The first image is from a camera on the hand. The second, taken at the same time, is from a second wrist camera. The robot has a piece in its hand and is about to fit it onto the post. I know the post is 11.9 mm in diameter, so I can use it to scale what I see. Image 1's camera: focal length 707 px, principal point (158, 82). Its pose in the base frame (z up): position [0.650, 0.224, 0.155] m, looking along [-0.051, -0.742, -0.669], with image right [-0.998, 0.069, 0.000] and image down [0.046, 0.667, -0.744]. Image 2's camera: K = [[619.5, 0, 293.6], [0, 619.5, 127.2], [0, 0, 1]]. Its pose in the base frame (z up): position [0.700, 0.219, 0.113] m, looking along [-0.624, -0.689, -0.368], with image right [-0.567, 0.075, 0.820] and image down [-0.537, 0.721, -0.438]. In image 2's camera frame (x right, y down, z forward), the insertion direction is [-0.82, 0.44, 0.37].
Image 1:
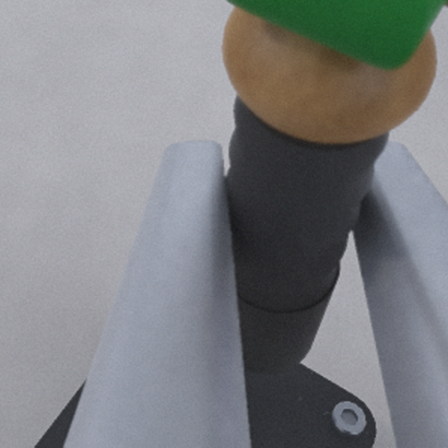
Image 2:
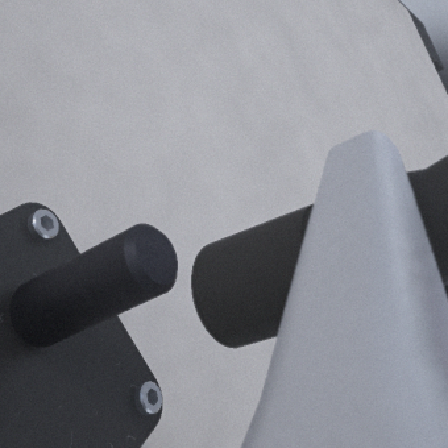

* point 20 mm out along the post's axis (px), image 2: (258, 206)
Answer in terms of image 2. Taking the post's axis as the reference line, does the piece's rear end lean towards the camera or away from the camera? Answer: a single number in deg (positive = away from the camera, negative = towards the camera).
-3
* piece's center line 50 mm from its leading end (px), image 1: (314, 100)
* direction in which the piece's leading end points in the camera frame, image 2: [-0.82, 0.37, 0.43]
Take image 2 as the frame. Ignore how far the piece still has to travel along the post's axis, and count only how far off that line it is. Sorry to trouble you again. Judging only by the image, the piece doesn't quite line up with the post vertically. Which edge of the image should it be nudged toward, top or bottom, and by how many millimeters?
Top, 10 mm
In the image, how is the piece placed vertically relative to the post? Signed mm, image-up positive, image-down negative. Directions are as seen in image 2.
-10 mm
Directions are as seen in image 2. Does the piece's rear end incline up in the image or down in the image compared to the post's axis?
down
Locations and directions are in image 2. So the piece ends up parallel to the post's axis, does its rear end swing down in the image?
no
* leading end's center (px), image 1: (260, 320)
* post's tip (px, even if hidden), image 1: (198, 312)
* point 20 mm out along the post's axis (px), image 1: (203, 239)
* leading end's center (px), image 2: (225, 294)
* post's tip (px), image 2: (157, 255)
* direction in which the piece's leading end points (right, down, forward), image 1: [0.00, 0.68, 0.73]
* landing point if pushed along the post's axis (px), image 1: (255, 343)
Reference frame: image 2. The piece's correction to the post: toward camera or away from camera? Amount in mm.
Toward camera, 3 mm.
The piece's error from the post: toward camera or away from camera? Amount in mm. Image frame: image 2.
Away from camera, 3 mm.
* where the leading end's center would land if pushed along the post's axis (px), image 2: (191, 308)
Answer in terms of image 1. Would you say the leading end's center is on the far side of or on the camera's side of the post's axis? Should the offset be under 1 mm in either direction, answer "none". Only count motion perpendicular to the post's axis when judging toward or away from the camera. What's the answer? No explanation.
camera's side
